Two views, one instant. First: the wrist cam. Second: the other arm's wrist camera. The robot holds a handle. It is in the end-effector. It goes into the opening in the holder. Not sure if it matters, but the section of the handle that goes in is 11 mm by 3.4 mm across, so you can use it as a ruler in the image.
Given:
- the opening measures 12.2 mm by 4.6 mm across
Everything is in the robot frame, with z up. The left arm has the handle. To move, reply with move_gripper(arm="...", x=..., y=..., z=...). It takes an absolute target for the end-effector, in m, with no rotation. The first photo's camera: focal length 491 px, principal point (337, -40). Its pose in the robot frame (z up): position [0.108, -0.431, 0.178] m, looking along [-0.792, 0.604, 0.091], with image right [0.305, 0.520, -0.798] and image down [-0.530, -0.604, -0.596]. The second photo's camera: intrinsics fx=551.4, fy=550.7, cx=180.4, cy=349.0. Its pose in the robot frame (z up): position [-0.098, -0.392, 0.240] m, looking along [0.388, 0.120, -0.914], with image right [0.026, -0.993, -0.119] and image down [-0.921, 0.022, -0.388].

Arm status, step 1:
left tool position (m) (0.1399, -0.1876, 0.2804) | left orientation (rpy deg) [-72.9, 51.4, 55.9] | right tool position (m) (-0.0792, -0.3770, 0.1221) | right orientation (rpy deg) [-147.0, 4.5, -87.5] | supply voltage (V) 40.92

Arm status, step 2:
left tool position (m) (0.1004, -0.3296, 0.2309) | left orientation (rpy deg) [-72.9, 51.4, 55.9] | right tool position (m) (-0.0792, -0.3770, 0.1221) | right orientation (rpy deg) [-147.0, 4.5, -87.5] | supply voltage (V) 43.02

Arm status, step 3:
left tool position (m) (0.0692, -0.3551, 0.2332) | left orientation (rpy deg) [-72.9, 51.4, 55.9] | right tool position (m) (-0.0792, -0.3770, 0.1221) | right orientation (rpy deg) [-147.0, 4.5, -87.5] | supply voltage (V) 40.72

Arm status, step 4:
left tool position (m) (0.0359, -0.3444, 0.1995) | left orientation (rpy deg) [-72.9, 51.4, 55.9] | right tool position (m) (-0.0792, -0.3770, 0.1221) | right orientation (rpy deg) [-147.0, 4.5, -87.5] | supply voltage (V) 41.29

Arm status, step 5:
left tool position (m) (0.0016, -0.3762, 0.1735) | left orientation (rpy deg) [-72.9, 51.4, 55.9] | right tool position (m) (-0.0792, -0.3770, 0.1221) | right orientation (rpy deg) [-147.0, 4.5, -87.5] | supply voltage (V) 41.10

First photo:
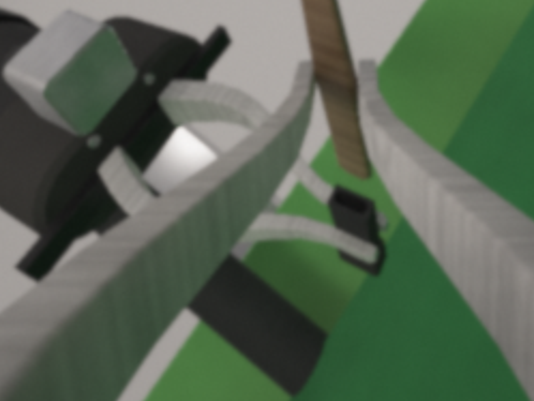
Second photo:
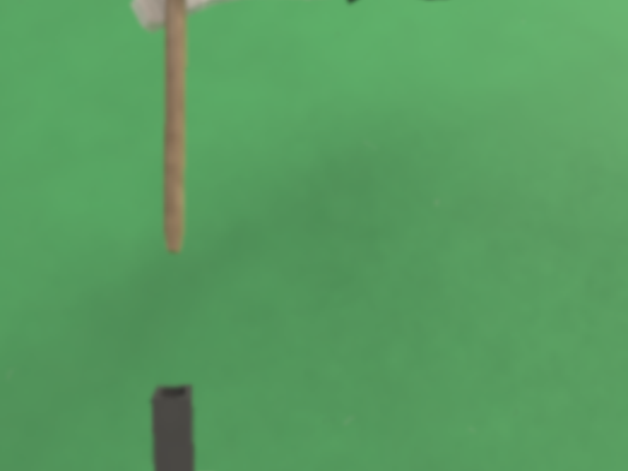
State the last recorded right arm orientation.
[-147.0, 4.5, -87.5]
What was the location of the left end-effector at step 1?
(0.1399, -0.1876, 0.2804)
